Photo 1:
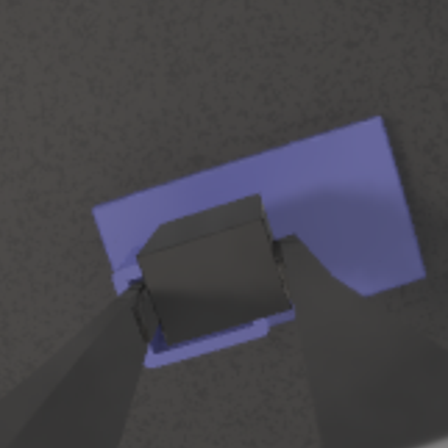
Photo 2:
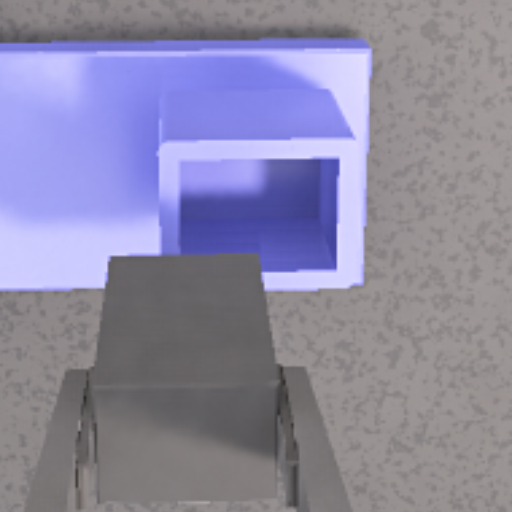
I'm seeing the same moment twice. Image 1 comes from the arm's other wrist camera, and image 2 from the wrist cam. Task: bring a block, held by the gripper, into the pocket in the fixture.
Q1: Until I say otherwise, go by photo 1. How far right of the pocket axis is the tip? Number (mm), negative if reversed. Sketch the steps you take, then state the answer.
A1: Tip at (221, 244), pocket at (190, 303)
Gap along the axis ≈ 6.4 mm
Pushed straight in, it lands at (222, 240)
Its miss has a component of 32.2 px right
Scale that way ≈ 3.48 px/mm
Offset = 32.2 / 3.48 = 9.3 mm
So: 9.3
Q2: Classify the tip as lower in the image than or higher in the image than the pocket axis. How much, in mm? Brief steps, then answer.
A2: Tip at (221, 244), pocket at (190, 303)
Gap along the axis ≈ 6.4 mm
Pushed straight in, it lands at (222, 240)
Its miss has a component of 64.2 px up in the image
Scale that way ≈ 3.36 px/mm
Offset = 64.2 / 3.36 = 19.1 mm
So: higher, 19.1 mm
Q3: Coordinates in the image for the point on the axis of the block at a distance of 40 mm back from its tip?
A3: (215, 277)
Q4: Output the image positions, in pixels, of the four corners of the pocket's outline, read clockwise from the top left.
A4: (126, 281), (228, 250), (254, 325), (153, 354)
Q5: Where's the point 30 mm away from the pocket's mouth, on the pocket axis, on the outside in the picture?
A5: (181, 337)
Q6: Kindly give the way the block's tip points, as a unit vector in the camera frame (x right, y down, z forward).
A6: [0.05, -0.15, 0.99]
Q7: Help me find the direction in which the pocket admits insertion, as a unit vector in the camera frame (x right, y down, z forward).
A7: [0.04, -0.16, 0.99]
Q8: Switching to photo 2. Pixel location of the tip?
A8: (184, 303)
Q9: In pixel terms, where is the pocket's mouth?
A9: (258, 216)
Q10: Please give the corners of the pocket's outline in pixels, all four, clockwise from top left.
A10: (178, 160), (339, 157), (336, 270), (180, 273)
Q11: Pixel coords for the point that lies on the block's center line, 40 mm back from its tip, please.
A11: (186, 424)
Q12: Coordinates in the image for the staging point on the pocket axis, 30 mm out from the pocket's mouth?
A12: (271, 285)
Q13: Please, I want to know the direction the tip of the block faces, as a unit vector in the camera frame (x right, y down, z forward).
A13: [-0.02, -0.29, 0.96]
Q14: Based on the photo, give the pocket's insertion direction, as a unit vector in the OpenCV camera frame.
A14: [-0.02, -0.27, 0.96]
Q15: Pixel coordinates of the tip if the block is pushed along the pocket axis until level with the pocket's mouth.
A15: (184, 288)
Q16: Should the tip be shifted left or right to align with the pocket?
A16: right
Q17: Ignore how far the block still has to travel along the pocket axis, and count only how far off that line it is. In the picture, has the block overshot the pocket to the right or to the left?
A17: It has overshot to the left.
